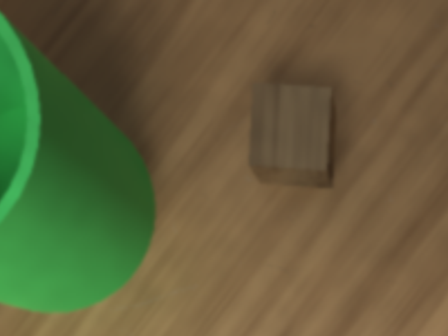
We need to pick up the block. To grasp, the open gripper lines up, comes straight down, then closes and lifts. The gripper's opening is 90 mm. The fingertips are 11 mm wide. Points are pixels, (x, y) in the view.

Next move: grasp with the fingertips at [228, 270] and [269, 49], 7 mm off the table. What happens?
It slips out as the fingers close.
